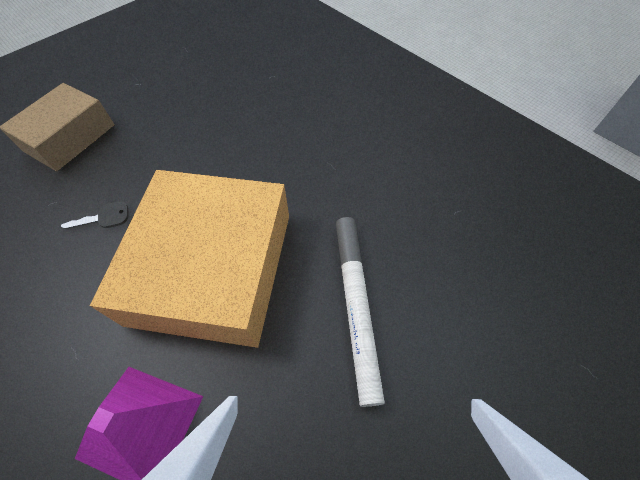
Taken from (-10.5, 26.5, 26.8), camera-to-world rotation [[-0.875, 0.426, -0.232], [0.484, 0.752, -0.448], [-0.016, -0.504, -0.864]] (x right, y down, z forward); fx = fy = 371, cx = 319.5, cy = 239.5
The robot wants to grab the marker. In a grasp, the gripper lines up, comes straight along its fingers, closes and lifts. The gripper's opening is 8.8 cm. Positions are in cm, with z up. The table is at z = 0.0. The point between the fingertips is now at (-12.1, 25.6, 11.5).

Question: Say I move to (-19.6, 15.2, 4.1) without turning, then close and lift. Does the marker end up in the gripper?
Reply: No
